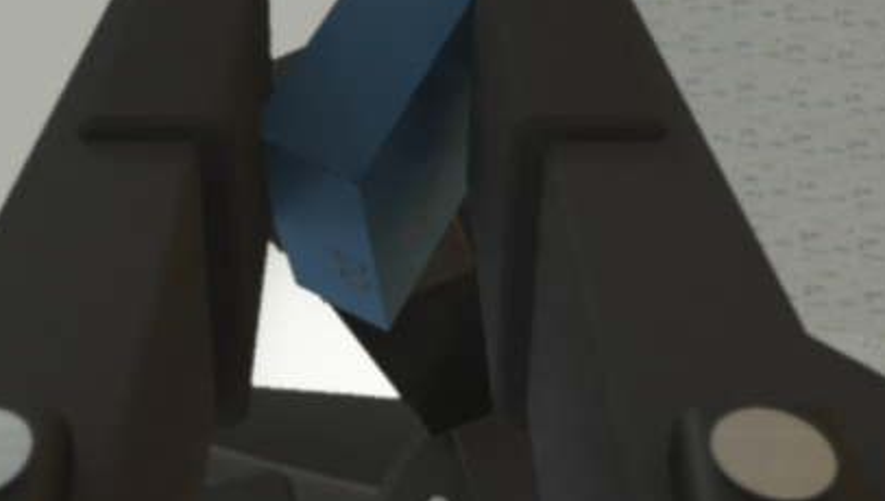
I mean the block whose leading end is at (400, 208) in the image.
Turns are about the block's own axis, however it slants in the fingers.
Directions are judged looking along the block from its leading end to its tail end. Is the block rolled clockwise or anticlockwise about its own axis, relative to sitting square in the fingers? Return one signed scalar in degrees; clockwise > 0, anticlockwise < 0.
-29
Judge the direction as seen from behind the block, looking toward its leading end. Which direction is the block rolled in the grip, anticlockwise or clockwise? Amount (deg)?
29° clockwise
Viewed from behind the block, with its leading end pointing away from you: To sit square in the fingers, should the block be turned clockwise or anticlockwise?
Anticlockwise
